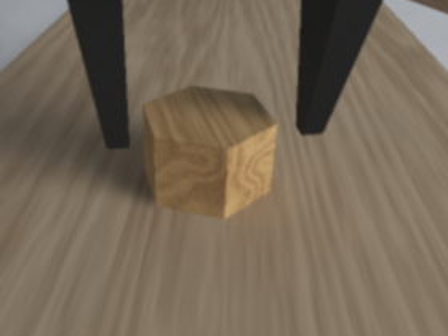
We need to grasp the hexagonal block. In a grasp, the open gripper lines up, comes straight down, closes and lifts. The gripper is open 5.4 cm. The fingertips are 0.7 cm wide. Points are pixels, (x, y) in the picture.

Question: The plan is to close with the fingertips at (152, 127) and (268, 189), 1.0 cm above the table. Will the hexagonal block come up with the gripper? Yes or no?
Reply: Yes
